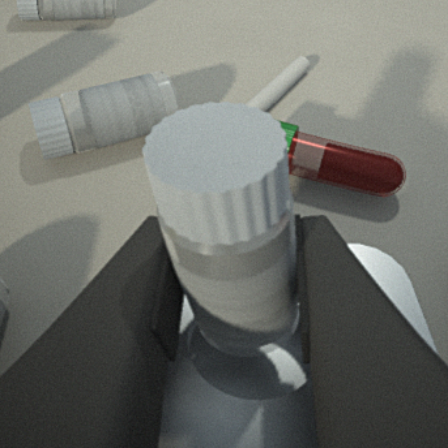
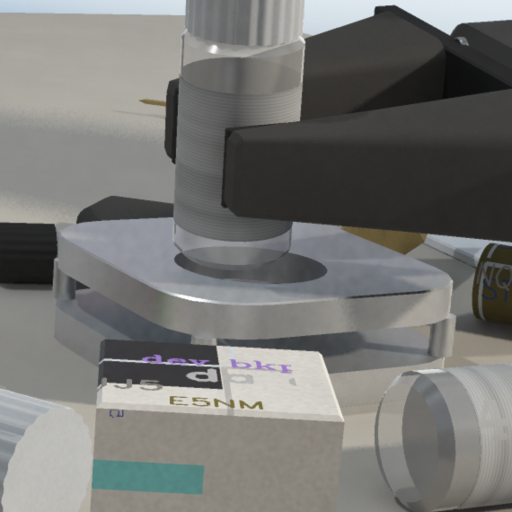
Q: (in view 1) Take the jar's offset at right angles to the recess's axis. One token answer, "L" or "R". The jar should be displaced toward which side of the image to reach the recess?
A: R

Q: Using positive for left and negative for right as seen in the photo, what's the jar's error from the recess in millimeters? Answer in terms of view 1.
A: +2 mm

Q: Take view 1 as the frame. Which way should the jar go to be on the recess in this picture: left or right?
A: right

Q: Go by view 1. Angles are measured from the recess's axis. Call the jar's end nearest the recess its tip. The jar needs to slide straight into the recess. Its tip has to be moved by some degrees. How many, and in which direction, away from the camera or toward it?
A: 4.2 degrees, away from the camera.

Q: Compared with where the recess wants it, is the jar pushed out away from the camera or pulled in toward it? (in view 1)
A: Pushed out

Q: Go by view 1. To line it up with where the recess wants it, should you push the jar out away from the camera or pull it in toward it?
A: Pull in

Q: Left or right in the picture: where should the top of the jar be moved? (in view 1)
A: Right

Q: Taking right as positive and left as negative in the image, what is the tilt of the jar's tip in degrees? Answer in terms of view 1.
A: 8.4°

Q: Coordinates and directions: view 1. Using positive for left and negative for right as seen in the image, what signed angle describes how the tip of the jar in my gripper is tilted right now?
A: -8.4°
